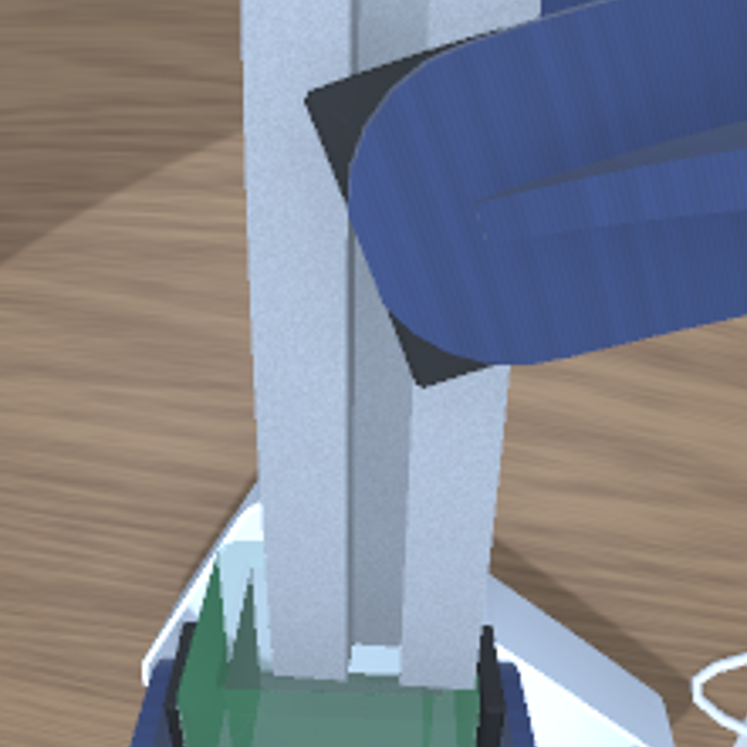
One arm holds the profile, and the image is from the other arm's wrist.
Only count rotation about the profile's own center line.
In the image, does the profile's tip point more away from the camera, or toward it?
away
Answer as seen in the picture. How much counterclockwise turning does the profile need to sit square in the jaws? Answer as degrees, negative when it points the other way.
9
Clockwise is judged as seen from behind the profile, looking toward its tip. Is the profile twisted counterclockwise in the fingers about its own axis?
no
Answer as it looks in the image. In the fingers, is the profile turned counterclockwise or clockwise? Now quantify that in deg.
clockwise, 9 deg
